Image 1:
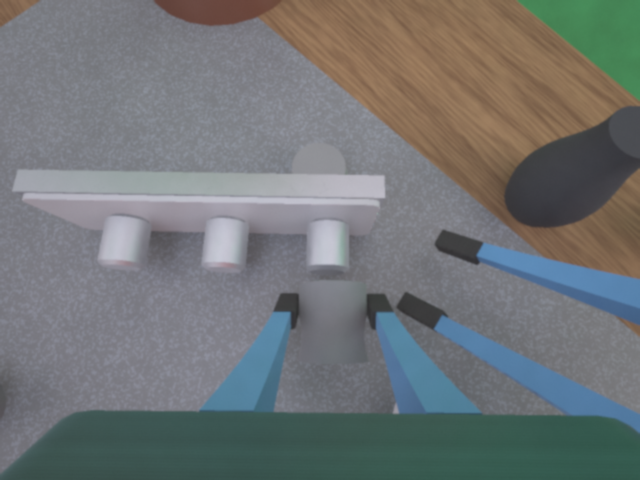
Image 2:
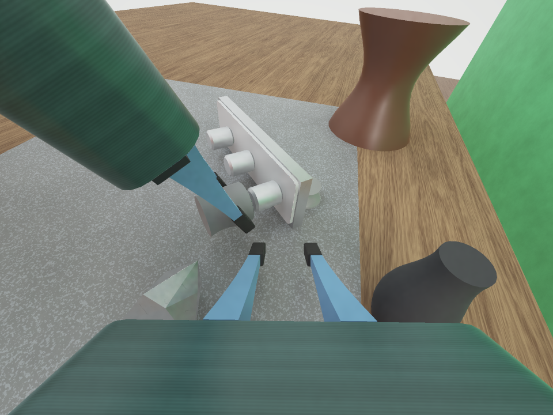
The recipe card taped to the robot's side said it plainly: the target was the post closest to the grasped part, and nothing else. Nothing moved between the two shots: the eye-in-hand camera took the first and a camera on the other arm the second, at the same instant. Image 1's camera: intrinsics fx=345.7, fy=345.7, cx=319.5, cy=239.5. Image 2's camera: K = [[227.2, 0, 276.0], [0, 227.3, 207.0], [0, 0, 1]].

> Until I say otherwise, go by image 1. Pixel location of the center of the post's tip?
(327, 272)
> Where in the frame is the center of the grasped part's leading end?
(332, 284)
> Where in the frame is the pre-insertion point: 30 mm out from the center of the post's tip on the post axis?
(325, 337)
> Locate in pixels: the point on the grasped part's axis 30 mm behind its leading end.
(332, 352)
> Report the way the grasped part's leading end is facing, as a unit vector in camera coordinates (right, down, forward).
[0.01, -0.97, 0.25]
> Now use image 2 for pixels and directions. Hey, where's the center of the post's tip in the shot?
(251, 200)
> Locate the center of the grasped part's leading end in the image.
(245, 200)
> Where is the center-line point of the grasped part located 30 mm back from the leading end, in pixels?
(207, 215)
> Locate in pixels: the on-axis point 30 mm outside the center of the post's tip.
(215, 213)
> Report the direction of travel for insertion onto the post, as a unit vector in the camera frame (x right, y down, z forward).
[0.86, -0.33, 0.39]
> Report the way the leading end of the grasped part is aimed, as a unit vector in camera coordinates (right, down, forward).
[0.85, -0.35, 0.40]
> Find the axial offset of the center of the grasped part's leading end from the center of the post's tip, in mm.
6.4 mm
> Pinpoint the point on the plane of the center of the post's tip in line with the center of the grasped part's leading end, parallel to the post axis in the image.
(252, 198)
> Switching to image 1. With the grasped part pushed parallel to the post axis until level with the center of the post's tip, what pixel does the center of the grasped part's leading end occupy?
(332, 270)
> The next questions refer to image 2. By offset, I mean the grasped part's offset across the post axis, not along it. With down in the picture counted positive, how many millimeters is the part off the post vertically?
-1.5 mm
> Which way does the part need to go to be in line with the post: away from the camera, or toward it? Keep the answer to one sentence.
It needs to go away from the camera.
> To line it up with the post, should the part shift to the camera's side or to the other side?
the other side
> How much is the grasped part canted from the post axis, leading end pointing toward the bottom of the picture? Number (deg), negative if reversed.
-1
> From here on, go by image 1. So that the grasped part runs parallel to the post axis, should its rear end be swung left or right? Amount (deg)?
left, 1 deg
